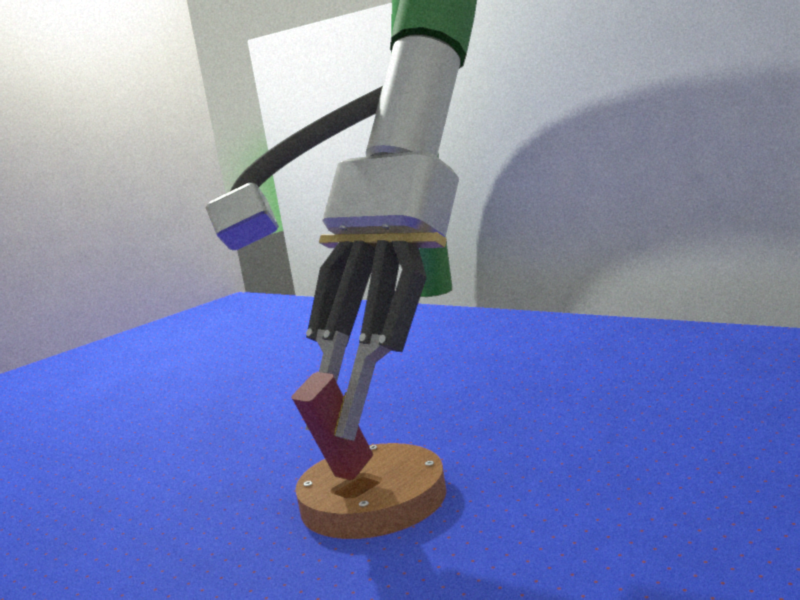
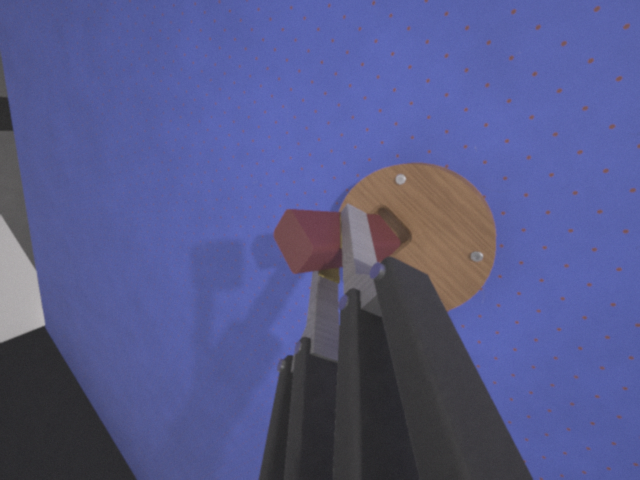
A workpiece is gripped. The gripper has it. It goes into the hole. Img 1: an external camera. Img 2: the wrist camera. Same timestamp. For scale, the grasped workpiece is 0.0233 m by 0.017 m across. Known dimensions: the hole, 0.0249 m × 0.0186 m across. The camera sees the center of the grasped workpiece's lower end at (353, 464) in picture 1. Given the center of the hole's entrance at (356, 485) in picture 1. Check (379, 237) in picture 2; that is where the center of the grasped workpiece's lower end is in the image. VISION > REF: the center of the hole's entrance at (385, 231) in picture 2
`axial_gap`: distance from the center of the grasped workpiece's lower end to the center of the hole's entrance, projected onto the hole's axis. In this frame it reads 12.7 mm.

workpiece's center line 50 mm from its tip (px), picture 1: (319, 400)
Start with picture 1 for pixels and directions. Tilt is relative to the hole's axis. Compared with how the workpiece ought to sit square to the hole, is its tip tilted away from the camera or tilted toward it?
Away from the camera
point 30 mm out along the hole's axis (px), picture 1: (348, 438)
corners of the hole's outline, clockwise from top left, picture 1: (330, 490), (361, 473), (382, 479), (351, 498)
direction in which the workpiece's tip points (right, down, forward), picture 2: [0.73, -0.03, 0.68]
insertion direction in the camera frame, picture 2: [0.53, -0.28, 0.80]
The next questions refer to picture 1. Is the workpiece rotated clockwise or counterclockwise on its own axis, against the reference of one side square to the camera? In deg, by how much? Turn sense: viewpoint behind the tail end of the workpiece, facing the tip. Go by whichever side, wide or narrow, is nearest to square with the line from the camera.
counterclockwise, 34°
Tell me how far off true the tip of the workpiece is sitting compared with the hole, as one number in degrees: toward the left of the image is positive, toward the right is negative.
-14°
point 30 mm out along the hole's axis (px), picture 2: (364, 246)
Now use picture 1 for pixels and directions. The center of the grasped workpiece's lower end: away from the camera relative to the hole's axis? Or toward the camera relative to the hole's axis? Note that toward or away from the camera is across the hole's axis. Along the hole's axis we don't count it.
away
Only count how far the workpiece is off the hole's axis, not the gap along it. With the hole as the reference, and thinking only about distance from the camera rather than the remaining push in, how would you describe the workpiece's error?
Further from the camera than the target
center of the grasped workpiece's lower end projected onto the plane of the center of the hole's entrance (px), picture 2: (387, 231)
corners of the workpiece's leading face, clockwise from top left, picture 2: (376, 211), (402, 243), (382, 263), (359, 232)
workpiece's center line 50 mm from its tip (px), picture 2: (311, 240)
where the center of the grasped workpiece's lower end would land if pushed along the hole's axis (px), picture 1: (357, 484)
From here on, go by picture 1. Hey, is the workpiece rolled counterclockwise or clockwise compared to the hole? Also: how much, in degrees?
counterclockwise, 5°
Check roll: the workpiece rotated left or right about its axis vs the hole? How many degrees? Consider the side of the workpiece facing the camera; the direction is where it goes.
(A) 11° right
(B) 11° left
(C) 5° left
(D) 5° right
D
